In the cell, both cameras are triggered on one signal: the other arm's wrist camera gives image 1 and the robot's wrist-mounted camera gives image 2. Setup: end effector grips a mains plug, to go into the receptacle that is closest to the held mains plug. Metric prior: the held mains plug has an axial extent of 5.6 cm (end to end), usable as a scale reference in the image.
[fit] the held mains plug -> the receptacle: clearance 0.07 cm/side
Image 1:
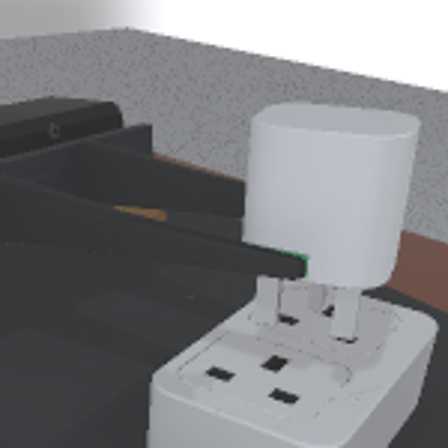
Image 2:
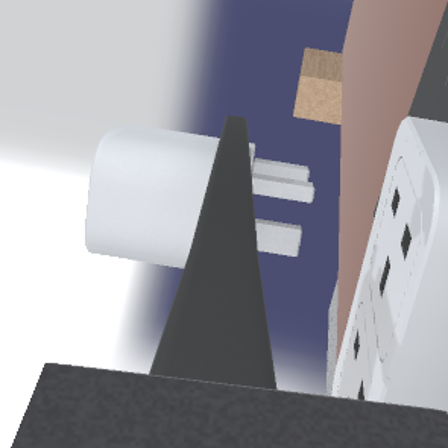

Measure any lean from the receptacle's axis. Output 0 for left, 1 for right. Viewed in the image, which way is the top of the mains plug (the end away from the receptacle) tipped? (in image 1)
0
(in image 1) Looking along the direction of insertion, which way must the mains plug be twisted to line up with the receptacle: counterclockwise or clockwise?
clockwise
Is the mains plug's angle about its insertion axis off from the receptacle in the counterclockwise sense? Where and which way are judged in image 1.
Yes.
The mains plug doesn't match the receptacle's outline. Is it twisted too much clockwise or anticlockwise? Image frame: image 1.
anticlockwise
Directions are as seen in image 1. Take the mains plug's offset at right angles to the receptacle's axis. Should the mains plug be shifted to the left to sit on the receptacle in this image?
Yes
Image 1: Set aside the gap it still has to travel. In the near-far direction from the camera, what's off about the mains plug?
It's too near the camera.
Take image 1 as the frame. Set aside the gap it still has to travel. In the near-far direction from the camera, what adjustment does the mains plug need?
Move it farther from the camera.
